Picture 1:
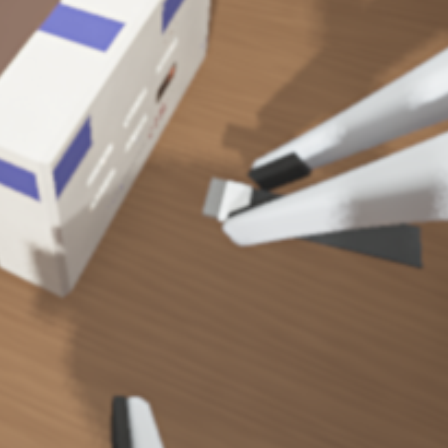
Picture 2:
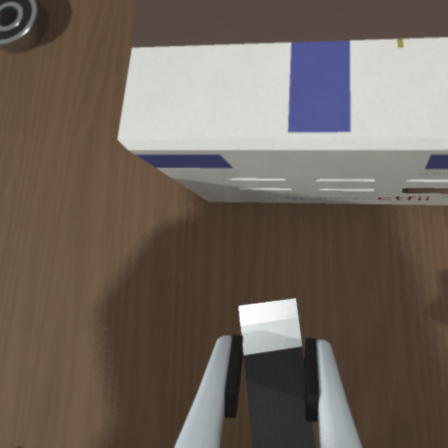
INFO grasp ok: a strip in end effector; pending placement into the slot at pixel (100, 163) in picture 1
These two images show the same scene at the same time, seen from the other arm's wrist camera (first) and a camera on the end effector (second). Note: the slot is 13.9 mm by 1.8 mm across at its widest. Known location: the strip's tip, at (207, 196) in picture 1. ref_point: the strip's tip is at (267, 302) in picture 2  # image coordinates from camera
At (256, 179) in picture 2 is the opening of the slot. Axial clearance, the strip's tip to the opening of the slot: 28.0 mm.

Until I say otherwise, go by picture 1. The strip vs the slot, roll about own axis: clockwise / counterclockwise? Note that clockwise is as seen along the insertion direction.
clockwise
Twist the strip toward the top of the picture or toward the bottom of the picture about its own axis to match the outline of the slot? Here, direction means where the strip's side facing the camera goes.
down
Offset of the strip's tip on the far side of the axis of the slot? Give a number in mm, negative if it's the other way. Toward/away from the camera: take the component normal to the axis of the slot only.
4
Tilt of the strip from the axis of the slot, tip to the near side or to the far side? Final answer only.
near side
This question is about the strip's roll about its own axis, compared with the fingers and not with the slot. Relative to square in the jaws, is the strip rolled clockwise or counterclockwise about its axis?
clockwise
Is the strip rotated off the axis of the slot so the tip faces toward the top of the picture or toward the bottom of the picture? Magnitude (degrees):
down, 8°
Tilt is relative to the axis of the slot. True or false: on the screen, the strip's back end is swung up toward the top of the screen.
True
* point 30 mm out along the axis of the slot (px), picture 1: (209, 207)
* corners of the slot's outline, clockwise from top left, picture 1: (112, 142), (112, 146), (88, 185), (87, 181)
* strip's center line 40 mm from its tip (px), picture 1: (377, 237)
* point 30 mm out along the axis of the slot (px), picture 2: (248, 311)
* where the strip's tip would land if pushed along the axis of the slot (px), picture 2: (273, 181)
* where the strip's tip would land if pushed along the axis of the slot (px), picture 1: (107, 156)
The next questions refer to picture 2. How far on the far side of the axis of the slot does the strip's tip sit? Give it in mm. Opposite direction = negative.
1
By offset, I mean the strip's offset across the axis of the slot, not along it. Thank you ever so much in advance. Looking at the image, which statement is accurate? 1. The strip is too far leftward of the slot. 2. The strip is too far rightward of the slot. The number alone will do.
2
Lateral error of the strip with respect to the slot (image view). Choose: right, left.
Right
